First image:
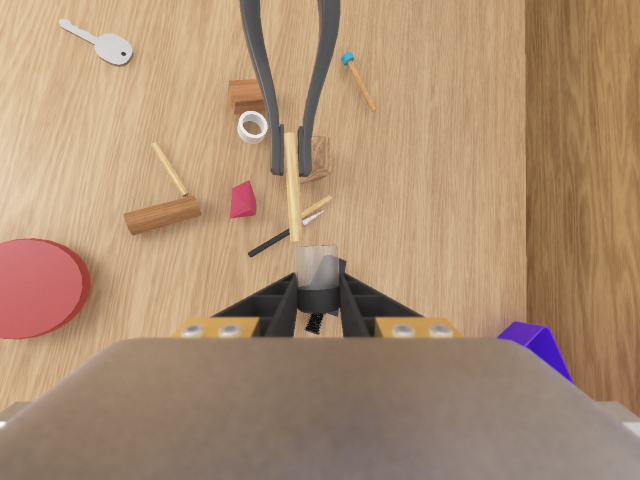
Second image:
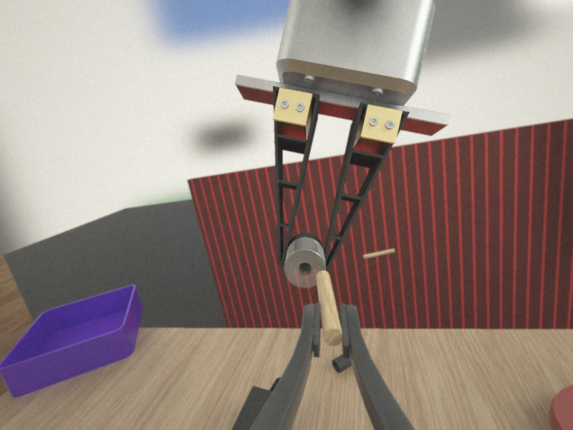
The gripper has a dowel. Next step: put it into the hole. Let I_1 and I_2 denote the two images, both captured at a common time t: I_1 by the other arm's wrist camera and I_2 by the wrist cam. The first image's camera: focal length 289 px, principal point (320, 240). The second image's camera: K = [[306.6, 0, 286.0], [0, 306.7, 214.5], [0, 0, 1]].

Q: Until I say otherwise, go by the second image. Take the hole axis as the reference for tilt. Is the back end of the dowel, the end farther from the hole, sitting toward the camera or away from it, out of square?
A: Toward the camera
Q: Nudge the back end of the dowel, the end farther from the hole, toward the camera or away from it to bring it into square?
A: Away from it
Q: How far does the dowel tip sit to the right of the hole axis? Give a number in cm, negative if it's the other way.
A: 0.86
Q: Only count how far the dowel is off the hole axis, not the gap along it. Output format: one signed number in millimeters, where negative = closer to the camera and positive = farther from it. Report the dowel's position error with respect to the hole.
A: 2.9
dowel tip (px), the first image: (296, 241)
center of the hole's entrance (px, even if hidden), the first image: (315, 245)
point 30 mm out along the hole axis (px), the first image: (312, 183)
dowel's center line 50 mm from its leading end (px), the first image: (290, 137)
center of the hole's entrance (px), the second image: (305, 269)
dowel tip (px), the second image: (322, 276)
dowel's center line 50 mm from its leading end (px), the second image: (332, 335)
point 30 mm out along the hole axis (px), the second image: (304, 299)
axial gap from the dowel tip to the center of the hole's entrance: 0.29 cm
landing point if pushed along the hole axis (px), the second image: (322, 274)
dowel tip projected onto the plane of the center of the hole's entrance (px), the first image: (297, 247)
